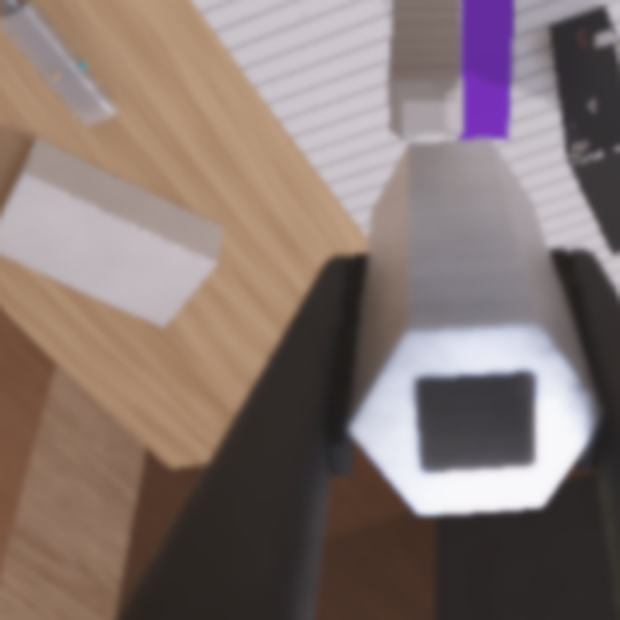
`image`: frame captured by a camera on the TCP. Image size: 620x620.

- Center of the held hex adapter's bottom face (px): [452, 206]
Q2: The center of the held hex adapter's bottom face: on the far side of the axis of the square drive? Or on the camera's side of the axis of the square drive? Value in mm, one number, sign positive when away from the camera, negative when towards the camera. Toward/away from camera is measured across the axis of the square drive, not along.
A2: 3.8
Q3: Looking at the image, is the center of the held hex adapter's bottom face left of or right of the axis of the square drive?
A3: Right
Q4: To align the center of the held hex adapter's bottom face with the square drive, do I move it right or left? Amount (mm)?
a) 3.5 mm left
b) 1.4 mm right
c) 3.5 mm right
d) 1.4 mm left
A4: a
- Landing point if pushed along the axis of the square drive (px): [451, 140]
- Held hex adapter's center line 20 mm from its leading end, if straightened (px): [453, 339]
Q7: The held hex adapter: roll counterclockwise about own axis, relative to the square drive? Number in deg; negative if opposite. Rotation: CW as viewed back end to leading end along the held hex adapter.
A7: 1
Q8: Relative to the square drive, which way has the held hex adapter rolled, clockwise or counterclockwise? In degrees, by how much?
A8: 1° counterclockwise
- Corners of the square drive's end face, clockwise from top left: [392, 95], [454, 95], [455, 140], [395, 140]
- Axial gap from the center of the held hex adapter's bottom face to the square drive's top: 11.9 mm
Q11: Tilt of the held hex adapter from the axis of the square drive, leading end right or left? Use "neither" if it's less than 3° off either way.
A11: neither
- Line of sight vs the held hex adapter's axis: 21°
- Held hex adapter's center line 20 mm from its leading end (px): [459, 275]
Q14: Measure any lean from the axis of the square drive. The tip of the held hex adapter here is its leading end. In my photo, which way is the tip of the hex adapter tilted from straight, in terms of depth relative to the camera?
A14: Away from the camera
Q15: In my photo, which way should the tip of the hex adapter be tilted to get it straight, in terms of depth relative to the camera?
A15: Toward the camera
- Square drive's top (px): [424, 118]
